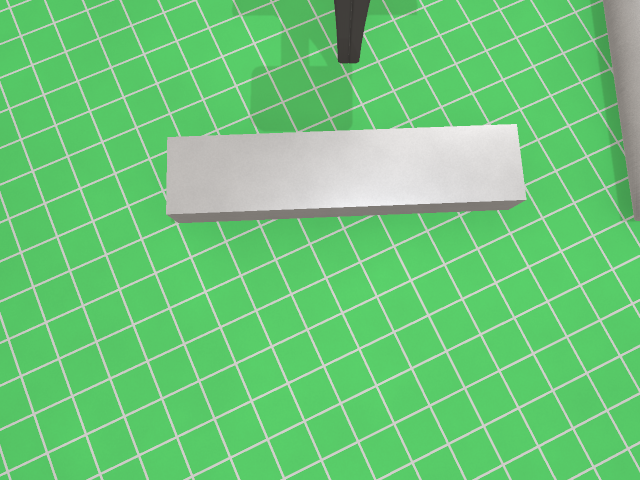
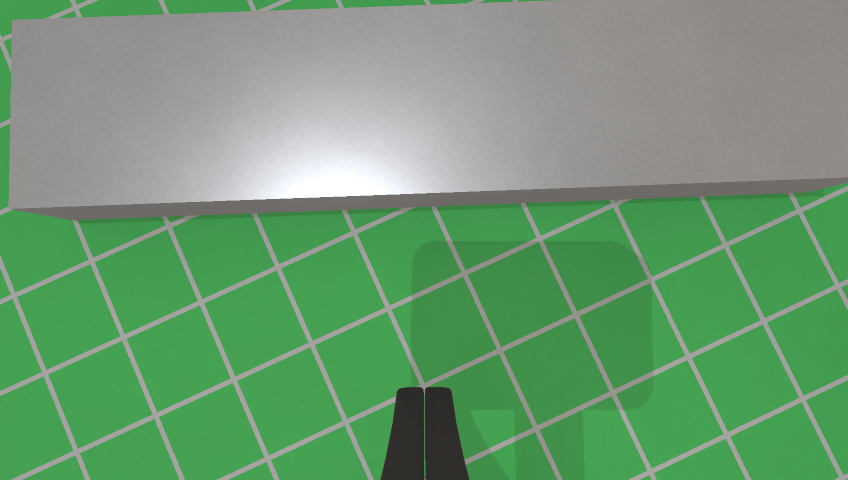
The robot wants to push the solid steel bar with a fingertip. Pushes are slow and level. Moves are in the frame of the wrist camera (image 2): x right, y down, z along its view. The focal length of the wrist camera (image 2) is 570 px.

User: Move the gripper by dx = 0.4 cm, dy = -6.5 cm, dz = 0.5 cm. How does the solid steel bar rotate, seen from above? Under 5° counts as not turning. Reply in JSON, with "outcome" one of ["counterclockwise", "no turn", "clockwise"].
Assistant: {"outcome": "no turn"}

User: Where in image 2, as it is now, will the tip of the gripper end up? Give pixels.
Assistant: (441, 80)

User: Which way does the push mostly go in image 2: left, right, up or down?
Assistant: up

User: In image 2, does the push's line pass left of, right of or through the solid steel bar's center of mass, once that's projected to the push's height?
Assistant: Through it
